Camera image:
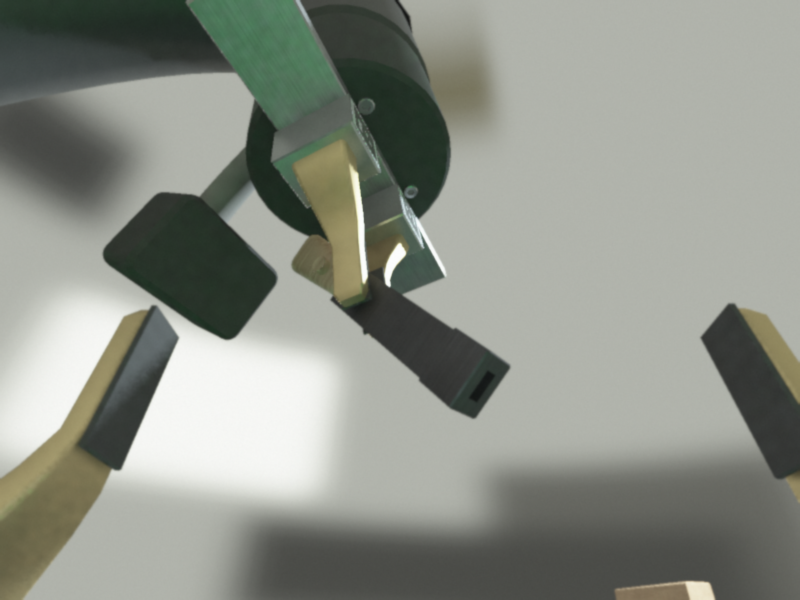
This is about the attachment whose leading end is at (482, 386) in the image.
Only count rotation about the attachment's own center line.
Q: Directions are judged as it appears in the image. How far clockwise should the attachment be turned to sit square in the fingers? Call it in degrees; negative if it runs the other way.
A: 14
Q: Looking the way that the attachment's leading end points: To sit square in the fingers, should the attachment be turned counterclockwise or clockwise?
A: counterclockwise
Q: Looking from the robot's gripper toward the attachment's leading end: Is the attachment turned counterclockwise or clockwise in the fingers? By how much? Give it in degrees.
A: clockwise, 14°
